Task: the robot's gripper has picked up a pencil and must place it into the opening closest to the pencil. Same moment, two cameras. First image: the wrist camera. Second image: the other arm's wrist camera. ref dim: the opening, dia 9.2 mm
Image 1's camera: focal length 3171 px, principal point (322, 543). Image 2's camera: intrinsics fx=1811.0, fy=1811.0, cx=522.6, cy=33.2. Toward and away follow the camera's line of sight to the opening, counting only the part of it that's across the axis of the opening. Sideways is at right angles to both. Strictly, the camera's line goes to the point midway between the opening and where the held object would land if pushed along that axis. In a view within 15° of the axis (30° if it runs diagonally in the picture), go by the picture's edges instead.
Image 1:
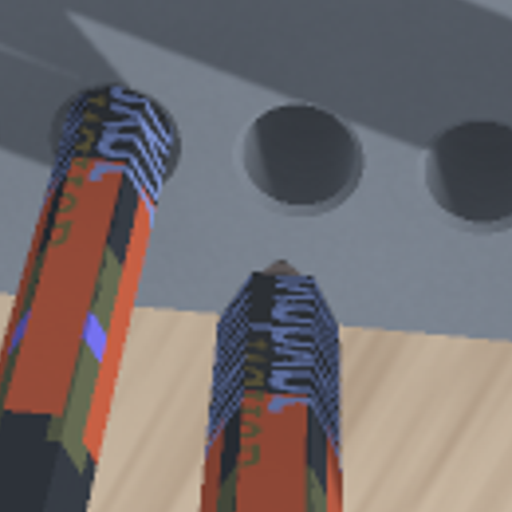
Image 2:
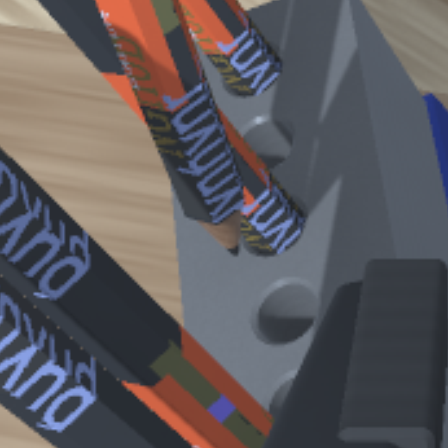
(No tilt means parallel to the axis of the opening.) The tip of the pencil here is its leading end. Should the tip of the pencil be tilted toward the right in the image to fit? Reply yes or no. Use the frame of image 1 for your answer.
yes

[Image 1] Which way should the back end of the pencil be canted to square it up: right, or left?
It should be canted left.

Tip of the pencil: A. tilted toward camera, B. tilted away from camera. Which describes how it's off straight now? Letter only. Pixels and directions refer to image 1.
B

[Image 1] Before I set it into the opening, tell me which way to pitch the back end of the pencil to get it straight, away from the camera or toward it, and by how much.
Away from the camera by 14°
